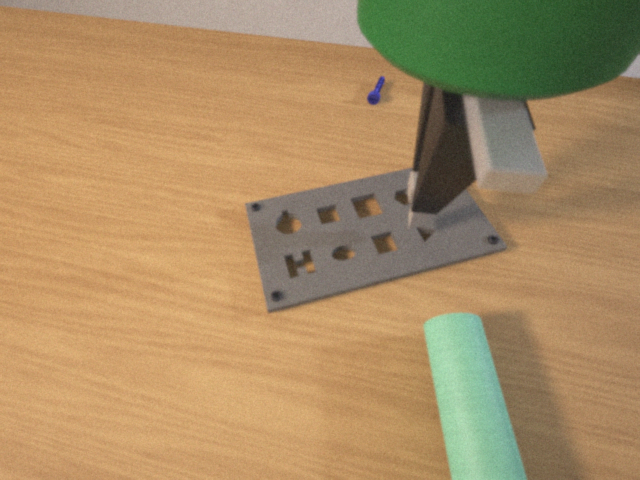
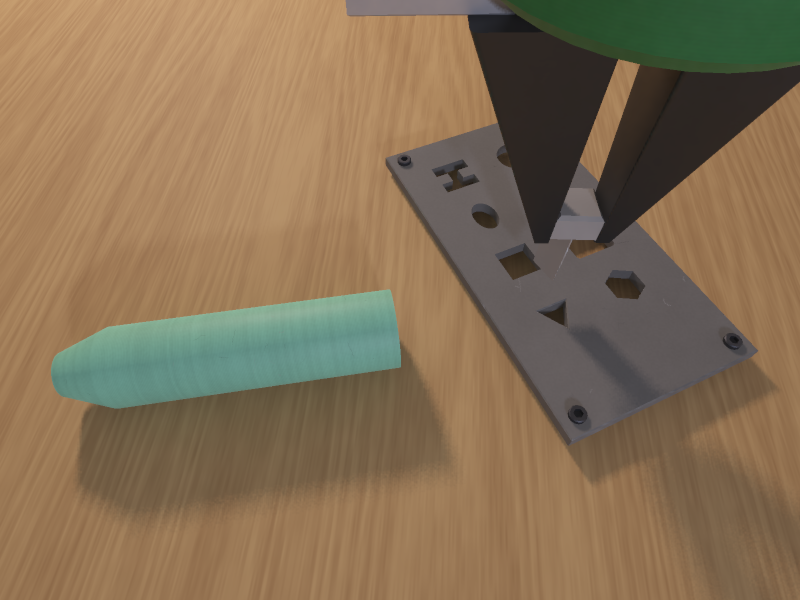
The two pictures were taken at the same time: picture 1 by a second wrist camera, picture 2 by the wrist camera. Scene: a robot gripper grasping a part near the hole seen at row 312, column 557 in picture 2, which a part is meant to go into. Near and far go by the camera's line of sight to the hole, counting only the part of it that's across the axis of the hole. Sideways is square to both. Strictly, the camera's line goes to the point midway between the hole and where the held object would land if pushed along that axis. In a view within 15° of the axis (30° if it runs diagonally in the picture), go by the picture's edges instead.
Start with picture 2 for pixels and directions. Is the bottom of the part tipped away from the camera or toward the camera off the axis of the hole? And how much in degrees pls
3° toward
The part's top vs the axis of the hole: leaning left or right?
right
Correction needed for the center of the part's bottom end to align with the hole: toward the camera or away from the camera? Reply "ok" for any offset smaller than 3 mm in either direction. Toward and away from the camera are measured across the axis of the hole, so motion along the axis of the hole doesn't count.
toward
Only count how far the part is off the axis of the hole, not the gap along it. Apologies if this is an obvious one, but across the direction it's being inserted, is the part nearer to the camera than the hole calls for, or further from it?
further
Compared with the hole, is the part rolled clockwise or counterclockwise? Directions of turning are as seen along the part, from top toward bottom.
clockwise
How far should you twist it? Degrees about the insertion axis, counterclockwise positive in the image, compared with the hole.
+24
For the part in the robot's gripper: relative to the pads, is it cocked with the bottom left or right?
left
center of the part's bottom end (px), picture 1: (413, 222)
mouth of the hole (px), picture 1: (425, 232)
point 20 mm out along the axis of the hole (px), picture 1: (435, 208)
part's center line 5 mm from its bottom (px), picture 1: (415, 215)
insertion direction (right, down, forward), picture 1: [0.00, 0.57, 0.82]
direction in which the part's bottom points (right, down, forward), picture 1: [0.02, 0.61, 0.79]
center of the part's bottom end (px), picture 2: (549, 267)
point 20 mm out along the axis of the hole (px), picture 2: (573, 273)
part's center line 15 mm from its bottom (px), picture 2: (563, 233)
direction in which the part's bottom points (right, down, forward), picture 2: [-0.05, 0.59, 0.81]
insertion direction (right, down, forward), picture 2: [0.00, 0.57, 0.82]
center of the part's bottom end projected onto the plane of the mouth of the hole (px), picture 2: (541, 290)
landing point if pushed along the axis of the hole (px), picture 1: (408, 236)
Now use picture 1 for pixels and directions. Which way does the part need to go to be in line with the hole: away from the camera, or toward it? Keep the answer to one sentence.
It needs to go away from the camera.
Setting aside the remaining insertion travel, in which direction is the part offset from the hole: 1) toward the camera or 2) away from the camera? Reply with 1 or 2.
1
